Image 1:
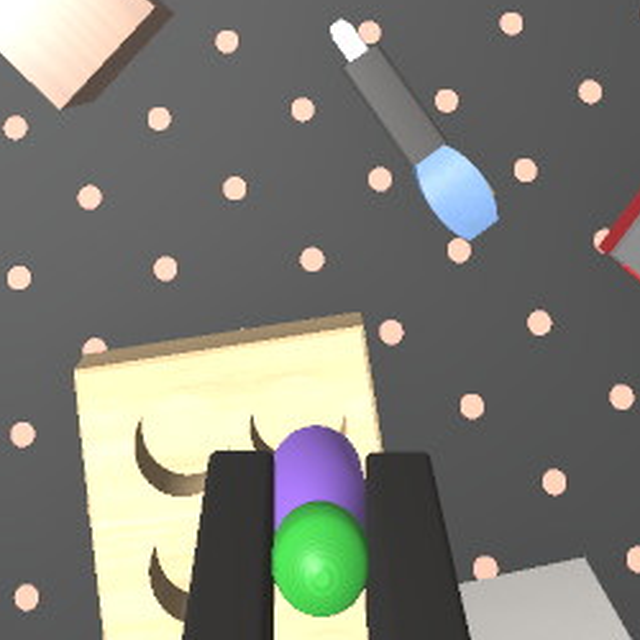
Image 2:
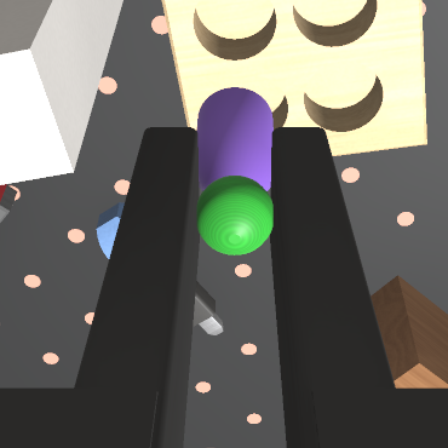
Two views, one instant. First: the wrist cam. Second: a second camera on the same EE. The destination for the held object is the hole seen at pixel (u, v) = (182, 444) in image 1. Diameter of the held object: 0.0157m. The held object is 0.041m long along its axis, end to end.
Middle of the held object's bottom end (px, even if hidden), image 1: [316, 473]
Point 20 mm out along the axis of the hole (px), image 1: [170, 485]
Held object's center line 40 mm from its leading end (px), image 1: [321, 575]
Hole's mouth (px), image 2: [343, 97]
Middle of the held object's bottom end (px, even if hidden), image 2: [235, 119]
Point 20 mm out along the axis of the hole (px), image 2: [353, 143]
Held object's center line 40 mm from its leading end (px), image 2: [234, 234]
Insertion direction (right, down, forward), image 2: [0.00, -0.54, 0.84]
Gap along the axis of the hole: 11.7 mm
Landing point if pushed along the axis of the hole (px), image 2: [235, 94]
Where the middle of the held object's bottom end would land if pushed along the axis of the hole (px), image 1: [315, 450]

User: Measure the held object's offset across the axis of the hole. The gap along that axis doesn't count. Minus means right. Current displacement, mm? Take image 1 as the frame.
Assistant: -23.8 mm

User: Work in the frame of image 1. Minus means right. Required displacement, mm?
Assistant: 23.8 mm

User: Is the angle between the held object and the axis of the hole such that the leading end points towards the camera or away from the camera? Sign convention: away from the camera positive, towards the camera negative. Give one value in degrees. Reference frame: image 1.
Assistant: 1

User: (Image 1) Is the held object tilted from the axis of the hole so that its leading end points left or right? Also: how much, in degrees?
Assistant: 0°

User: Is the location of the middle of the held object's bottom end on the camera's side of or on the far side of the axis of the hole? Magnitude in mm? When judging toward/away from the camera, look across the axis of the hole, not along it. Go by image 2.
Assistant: Camera's side, 4.0 mm

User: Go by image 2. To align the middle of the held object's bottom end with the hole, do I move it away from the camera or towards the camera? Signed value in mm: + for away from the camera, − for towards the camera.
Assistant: 4.0
